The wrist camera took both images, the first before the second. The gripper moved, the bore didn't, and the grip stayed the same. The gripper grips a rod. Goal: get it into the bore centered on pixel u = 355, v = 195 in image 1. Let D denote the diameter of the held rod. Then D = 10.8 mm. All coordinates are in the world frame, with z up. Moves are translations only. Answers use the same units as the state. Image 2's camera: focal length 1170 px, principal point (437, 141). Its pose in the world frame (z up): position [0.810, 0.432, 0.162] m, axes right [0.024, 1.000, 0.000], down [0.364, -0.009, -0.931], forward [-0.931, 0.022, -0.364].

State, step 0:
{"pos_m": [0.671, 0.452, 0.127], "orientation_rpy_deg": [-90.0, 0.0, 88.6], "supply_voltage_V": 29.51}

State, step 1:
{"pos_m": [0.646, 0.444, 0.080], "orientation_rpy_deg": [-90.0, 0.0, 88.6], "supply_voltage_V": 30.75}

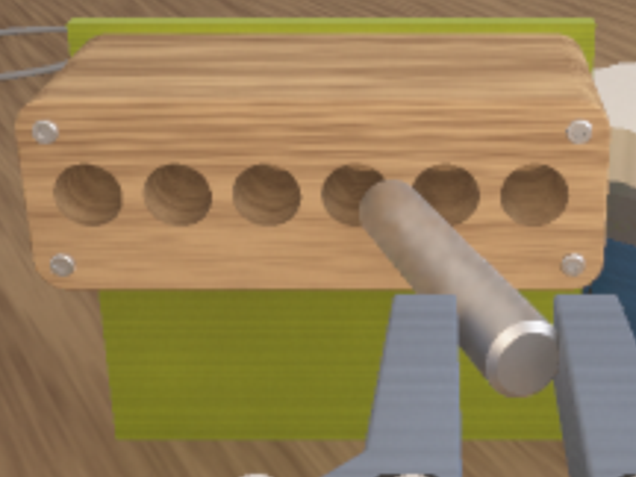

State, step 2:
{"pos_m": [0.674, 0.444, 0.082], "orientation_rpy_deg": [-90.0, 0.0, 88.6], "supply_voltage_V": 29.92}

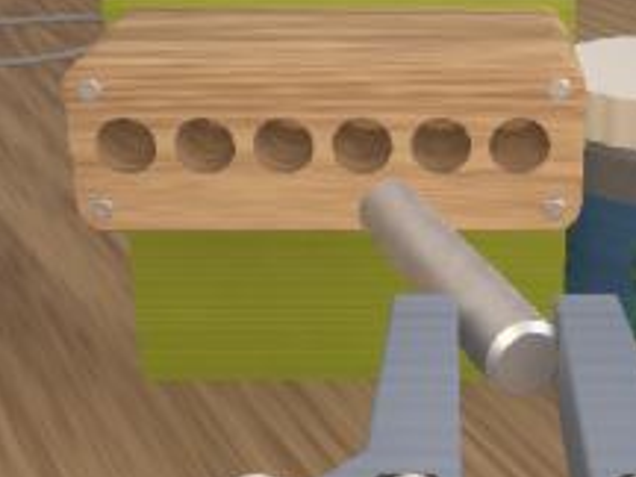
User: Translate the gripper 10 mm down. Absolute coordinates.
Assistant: [0.674, 0.444, 0.072]

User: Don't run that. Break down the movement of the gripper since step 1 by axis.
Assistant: [0.028, 0.000, 0.002]

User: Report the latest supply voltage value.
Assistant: 29.92 V
